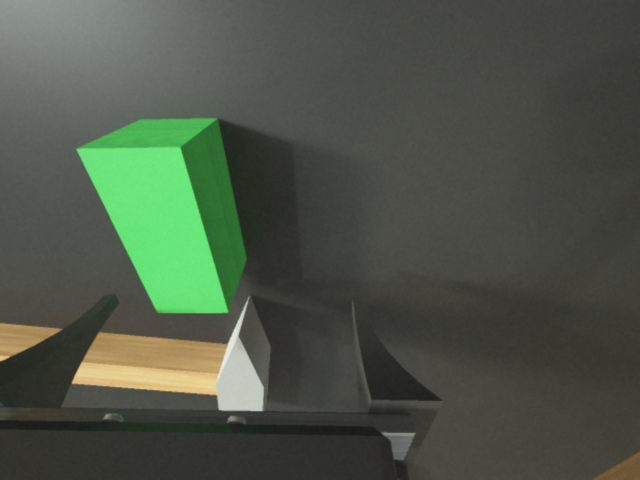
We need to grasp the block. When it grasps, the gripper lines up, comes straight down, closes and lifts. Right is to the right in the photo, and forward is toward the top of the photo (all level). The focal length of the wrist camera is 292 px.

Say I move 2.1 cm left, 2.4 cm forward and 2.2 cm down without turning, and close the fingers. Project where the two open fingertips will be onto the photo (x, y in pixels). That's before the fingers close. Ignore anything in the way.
(78, 229) and (306, 233)

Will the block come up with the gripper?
Yes.

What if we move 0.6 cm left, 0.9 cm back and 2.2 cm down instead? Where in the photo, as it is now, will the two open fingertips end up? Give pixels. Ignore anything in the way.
(135, 280) and (335, 283)

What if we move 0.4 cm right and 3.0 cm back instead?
(146, 338) and (355, 341)

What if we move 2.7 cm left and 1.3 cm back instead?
(72, 316) and (294, 320)

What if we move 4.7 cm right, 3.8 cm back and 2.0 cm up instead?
(221, 385) and (448, 389)

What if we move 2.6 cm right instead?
(173, 298) and (408, 302)

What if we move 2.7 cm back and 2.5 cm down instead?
(160, 299) and (345, 302)

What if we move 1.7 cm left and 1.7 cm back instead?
(98, 322) and (316, 326)
